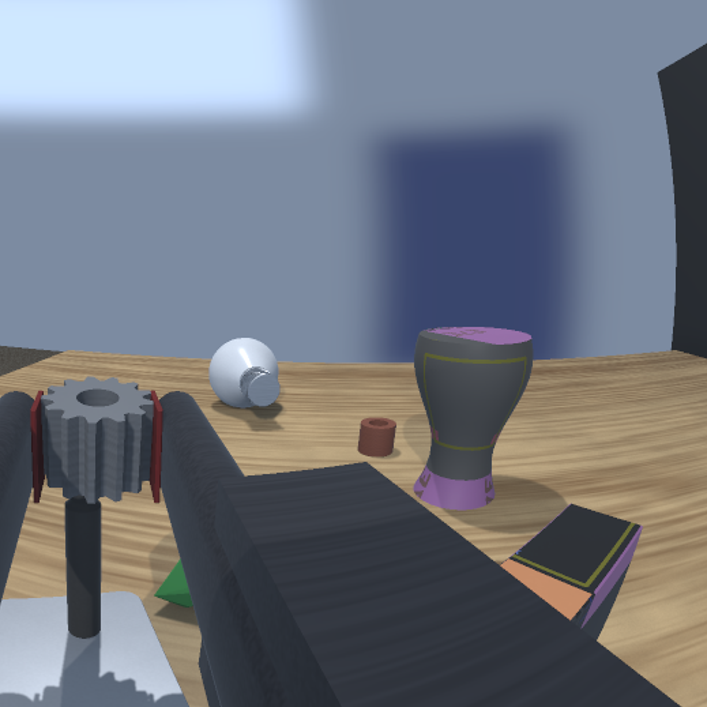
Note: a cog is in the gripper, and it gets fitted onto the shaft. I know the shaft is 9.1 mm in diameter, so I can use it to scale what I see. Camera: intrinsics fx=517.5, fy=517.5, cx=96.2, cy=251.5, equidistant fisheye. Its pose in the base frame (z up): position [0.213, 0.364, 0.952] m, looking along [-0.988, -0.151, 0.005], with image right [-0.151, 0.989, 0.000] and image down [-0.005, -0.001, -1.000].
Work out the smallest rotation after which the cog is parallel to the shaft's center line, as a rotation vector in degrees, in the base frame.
[2, -9, 0]
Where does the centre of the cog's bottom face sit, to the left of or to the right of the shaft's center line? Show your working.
Leading end at (96, 473), shaft at (82, 498)
Gap along the axis ≈ 9.0 mm
Pushed straight on, it lands at (96, 506)
Its miss has a component of 13.7 px right
Scale that way ≈ 4.16 px/mm
Offset = 13.7 / 4.16 = 3.3 mm
Answer: Right
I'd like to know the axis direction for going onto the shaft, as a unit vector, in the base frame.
[0.00, 0.00, -1.00]
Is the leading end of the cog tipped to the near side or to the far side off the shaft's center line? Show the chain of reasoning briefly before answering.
Leading end at (96, 473)
10 mm back along its center line: (97, 436)
If it were straight, that would be at (96, 433)
The difference has a component of 2.3 px to the near side
At about 1.49 px/mm, that's 2.3 / 1.49 = 1.5 mm
Its top leans asin(1.5 / 10) = 9° that way, so its leading end points to the far side
Answer: Far side
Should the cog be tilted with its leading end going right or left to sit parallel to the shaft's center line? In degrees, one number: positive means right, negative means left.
1
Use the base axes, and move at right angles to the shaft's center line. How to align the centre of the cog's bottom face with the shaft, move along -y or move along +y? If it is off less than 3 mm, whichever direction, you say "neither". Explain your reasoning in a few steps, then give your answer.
Move right ≈ -3.3 mm, along [-0.17, 0.99, 0.00]
Move to the far side ≈ 4.2 mm, along [-0.99, -0.17, 0.00]
y: -3.3 × 0.99 + 4.2 × -0.17 = -4.0 mm
Answer: -y
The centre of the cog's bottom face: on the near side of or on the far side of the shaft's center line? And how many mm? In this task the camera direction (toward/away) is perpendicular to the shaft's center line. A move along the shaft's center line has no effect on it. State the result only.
4.2 mm to the near side
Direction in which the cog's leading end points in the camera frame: [-0.01, 0.99, 0.15]
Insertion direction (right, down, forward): [0.00, 1.00, -0.01]
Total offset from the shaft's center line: 5.3 mm
